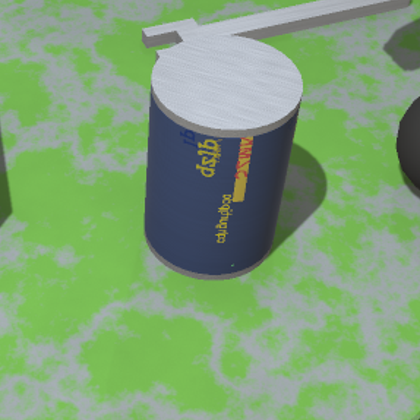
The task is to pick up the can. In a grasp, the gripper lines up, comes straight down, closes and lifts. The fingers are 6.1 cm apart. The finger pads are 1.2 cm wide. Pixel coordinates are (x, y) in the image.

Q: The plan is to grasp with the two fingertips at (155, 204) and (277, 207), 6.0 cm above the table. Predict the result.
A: It slips out as the fingers close.
